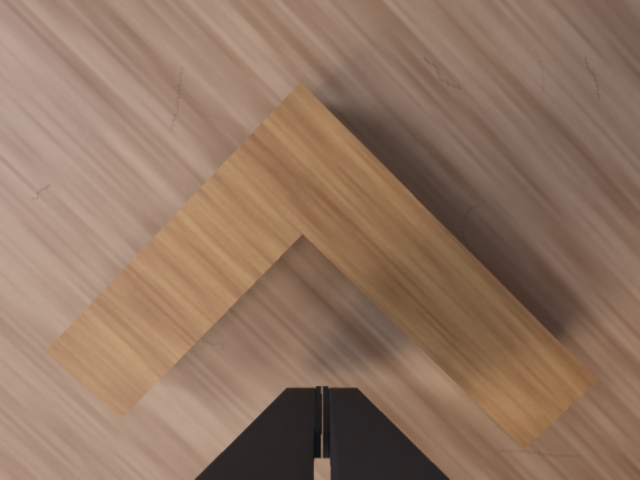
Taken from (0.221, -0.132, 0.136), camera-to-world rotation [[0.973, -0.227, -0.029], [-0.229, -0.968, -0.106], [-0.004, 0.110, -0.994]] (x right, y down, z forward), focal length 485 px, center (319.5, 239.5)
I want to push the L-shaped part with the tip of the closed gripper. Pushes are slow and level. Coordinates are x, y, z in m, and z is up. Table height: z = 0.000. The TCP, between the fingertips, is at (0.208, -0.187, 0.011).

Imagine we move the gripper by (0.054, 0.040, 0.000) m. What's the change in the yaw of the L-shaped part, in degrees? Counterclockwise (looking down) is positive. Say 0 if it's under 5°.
40

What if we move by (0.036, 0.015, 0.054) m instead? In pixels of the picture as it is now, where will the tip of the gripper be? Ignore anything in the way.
(532, 408)

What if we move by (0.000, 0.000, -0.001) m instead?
(321, 395)
